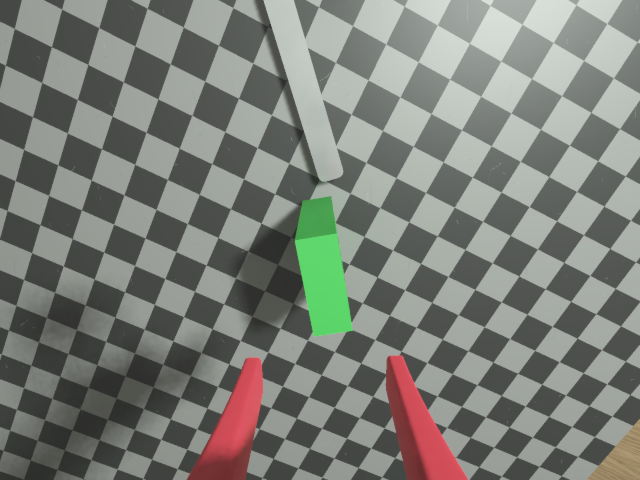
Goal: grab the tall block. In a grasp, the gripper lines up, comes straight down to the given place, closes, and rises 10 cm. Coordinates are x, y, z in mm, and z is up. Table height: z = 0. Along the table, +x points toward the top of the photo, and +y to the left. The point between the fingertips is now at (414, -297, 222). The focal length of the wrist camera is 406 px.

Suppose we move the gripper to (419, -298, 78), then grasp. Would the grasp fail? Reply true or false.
false

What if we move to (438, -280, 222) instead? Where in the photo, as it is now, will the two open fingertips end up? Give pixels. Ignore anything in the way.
(204, 308) and (335, 305)

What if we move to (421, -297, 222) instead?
(261, 356) and (387, 354)
